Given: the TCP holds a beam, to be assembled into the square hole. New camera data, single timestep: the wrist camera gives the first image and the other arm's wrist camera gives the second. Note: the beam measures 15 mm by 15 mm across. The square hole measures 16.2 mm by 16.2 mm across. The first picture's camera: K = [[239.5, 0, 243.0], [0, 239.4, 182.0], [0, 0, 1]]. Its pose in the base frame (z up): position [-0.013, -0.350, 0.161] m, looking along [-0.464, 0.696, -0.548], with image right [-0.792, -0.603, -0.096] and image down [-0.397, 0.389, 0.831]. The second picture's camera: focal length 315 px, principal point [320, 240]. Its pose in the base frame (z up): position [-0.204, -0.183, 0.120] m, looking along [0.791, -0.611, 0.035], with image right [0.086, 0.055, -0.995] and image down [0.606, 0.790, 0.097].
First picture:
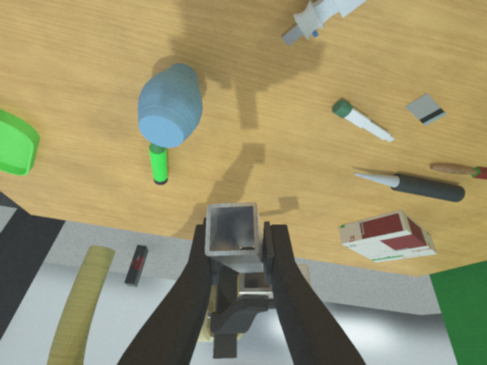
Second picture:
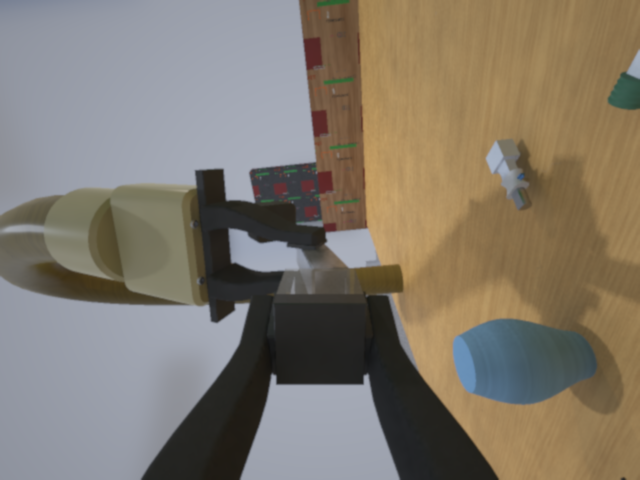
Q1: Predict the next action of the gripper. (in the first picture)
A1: Tilt the beam's tail end 3.7 degrees to the right and 8.8 degrees toward the top of the picture, pivoting on its leading end. Shift the beam 3.0 mm to the right and 4.3 mm toward the bottom of the picture. Then push it straight in.
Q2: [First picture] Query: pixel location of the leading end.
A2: [251, 258]
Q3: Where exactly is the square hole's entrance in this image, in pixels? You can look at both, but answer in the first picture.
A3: [256, 273]
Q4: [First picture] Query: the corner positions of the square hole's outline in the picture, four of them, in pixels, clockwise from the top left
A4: [243, 260], [269, 260], [270, 287], [243, 288]
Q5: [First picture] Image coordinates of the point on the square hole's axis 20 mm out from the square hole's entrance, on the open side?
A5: [256, 265]
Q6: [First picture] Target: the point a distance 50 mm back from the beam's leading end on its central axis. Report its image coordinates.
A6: [241, 242]
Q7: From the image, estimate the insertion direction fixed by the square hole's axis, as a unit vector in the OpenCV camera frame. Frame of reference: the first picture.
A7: [0.04, 0.54, 0.84]
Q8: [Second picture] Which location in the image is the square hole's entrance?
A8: [320, 300]
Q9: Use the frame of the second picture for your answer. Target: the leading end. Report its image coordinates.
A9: [331, 286]
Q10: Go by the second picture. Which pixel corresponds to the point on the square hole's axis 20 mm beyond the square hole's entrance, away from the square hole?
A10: [320, 279]
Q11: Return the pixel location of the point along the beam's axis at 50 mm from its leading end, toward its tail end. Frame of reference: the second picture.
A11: [313, 259]
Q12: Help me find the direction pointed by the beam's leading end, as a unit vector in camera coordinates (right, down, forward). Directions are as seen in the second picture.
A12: [0.15, 0.15, -0.98]
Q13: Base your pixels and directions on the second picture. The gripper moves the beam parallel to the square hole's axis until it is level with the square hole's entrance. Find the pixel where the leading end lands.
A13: [333, 308]
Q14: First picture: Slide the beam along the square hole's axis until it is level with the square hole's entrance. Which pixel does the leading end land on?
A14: [251, 266]
